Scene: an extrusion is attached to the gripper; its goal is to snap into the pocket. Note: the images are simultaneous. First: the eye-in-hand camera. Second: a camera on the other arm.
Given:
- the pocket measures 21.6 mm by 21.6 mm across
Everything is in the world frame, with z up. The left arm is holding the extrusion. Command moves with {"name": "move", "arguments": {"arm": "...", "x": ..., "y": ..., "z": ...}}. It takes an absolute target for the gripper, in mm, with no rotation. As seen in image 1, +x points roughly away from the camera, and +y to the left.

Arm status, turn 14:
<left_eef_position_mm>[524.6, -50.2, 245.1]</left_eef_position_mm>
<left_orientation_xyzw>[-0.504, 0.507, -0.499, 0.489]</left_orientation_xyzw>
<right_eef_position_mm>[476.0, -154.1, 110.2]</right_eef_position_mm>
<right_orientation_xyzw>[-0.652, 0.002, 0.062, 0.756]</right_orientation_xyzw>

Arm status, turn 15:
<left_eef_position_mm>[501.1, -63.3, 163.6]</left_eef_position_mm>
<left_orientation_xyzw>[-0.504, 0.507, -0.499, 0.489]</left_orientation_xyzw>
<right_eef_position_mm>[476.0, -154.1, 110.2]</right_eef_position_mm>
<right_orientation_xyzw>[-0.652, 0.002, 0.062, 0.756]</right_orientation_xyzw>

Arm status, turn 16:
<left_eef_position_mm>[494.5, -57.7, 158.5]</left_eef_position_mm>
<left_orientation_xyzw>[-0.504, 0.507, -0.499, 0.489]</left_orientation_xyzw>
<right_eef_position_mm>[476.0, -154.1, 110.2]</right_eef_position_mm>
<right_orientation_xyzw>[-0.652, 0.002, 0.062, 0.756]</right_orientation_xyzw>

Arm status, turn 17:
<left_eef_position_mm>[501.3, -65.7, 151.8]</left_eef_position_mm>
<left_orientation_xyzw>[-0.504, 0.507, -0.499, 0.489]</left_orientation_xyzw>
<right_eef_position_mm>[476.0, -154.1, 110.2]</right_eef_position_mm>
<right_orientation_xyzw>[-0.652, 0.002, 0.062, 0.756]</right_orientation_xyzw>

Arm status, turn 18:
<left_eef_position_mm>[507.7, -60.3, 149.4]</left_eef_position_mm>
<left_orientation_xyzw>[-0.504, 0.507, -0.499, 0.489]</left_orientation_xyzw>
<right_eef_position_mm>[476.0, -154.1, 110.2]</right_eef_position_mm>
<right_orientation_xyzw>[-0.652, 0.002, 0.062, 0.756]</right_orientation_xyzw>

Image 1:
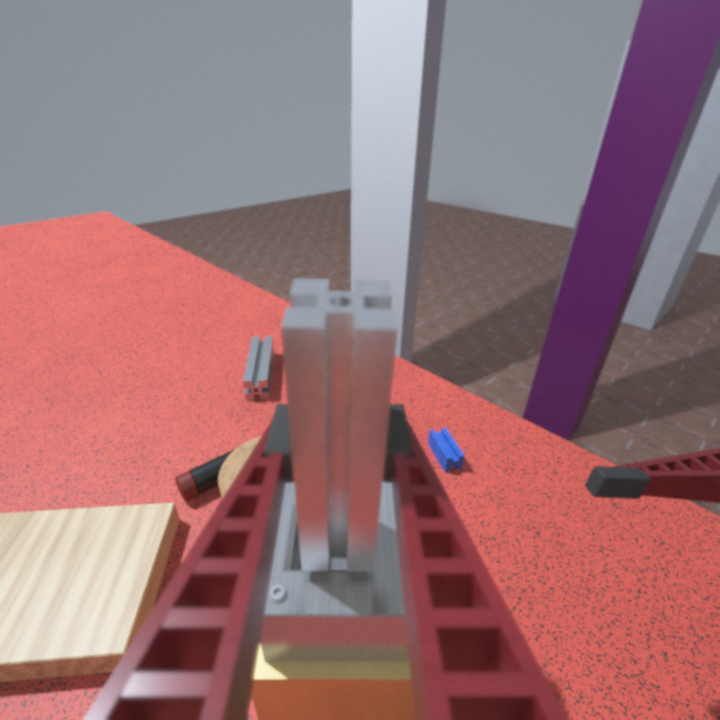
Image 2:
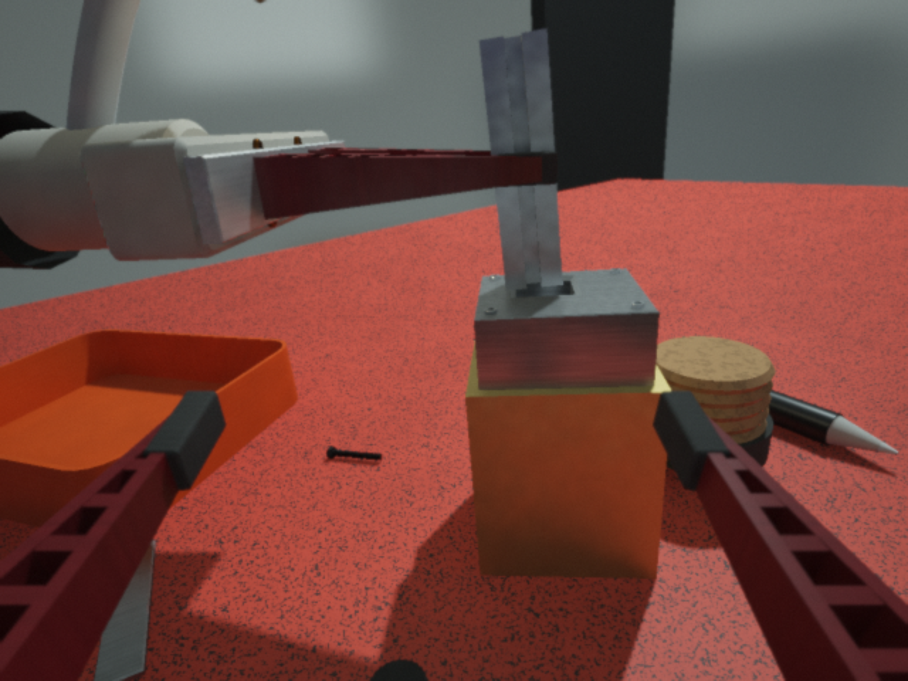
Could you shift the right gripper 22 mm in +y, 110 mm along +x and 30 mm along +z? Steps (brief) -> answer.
Now at [476.0, -154.1, 110.2]
Move by [110.0, 22.0, 30.0]
x: 476.0 + 110.0 = 586.0
y: -154.1 + 22.0 = -132.1
z: 110.2 + 30.0 = 140.2
Answer: {"name": "move", "arguments": {"arm": "right", "x": 586.0, "y": -132.1, "z": 140.2}}

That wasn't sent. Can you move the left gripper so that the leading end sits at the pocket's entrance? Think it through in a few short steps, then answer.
Now at [507.7, -60.3, 149.4]
Move by [4.1, 3.1, -3.6]
x: 507.7 + 4.1 = 511.8
y: -60.3 + 3.1 = -57.2
z: 149.4 - 3.6 = 145.8
Answer: {"name": "move", "arguments": {"arm": "left", "x": 511.8, "y": -57.2, "z": 145.8}}
